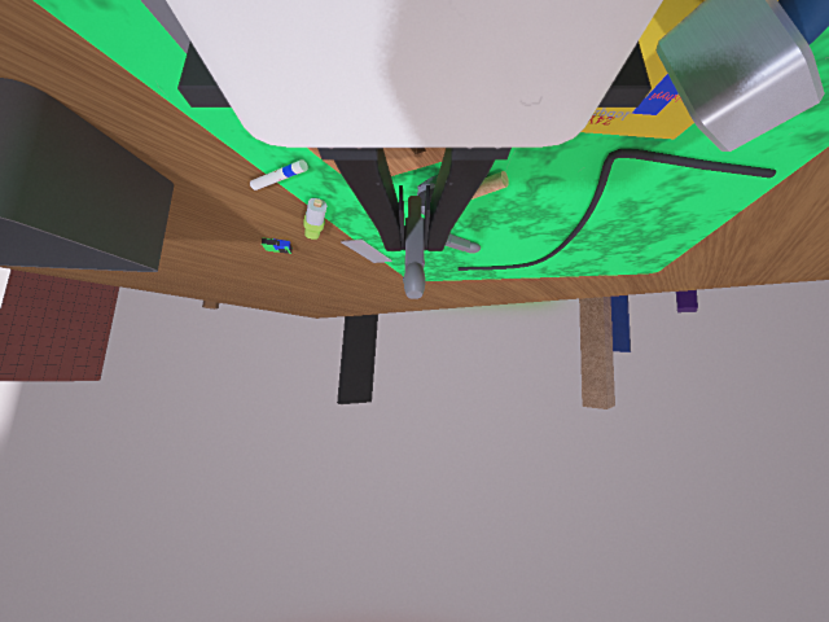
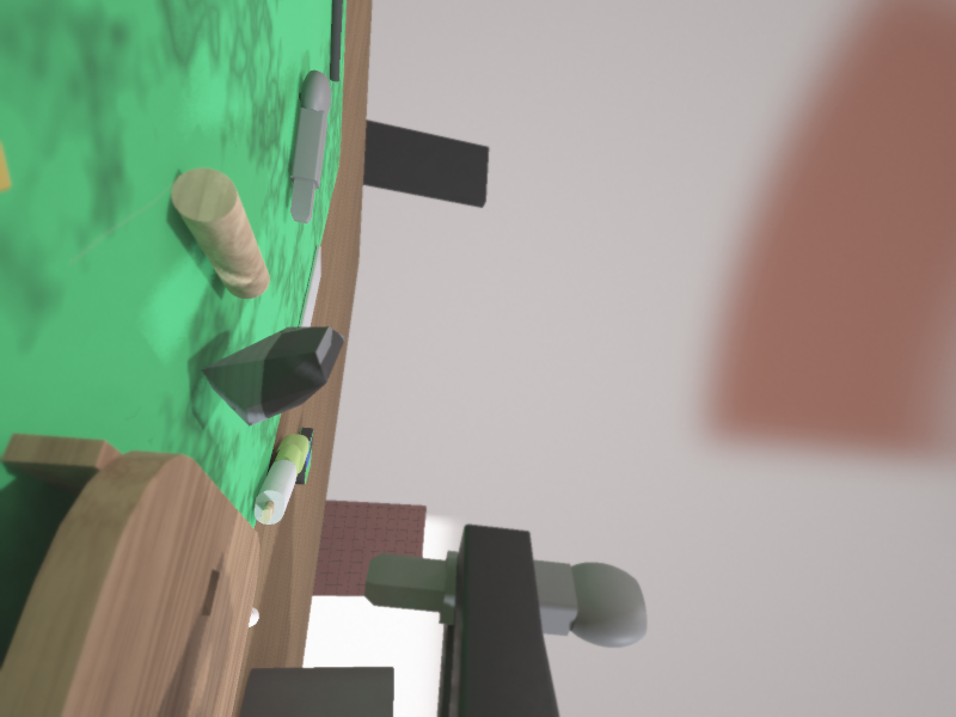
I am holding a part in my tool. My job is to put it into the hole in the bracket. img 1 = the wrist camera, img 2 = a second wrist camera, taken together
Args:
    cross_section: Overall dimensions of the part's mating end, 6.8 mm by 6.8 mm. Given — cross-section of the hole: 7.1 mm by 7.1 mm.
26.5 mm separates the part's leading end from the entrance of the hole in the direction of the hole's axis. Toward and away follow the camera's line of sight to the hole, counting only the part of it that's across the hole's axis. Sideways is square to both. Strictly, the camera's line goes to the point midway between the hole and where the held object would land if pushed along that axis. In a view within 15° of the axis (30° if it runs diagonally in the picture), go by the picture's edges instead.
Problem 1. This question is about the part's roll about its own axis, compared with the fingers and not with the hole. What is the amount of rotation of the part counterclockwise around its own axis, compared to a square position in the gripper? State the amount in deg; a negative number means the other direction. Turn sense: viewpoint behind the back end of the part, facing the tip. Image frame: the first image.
-2

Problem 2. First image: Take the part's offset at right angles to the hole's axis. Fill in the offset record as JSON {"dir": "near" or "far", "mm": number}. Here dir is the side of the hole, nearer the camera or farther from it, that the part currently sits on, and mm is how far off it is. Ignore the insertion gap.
{"dir": "far", "mm": 3.6}

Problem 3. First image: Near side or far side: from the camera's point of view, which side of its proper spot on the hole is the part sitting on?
Far side

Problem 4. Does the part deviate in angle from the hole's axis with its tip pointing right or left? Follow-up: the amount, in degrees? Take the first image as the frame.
Left, 3°

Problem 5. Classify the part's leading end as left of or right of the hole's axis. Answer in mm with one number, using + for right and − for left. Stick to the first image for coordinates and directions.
-0.2

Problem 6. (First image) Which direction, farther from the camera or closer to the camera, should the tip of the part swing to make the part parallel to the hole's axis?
Closer

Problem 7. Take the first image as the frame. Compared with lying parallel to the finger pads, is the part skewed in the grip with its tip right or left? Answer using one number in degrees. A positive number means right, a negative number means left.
0

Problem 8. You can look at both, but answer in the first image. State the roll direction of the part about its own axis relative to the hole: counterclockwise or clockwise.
Clockwise

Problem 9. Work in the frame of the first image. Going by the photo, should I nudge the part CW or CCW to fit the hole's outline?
Nudge it 32° CCW.

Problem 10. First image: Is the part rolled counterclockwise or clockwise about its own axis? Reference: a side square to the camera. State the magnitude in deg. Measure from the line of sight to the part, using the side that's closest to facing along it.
Unclear from this view: somewhere between 15° clockwise and 22° counterclockwise. A closer look or another angle would help.
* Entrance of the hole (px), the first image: [417, 148]
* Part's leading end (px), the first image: [414, 198]
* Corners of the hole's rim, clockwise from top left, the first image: [408, 146], [420, 142], [426, 150], [415, 154]
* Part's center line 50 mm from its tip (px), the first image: [414, 287]
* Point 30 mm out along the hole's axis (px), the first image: [414, 201]
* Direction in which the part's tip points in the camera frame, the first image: [0.00, -0.96, 0.28]
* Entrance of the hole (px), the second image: [211, 592]
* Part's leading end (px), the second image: [367, 578]
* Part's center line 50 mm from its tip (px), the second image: [617, 604]
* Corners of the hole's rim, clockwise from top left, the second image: [212, 568], [220, 572], [210, 615], [201, 615]
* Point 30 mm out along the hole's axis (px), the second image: [385, 595]
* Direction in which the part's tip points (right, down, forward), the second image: [-0.99, -0.14, -0.09]
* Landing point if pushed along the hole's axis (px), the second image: [217, 574]
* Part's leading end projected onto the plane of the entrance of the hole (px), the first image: [417, 153]

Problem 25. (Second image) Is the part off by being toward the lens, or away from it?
Away from the lens, 2.2 mm.

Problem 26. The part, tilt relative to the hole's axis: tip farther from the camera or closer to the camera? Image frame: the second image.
Farther

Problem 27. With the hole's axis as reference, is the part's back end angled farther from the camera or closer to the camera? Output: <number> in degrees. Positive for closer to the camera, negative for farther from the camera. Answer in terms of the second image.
7
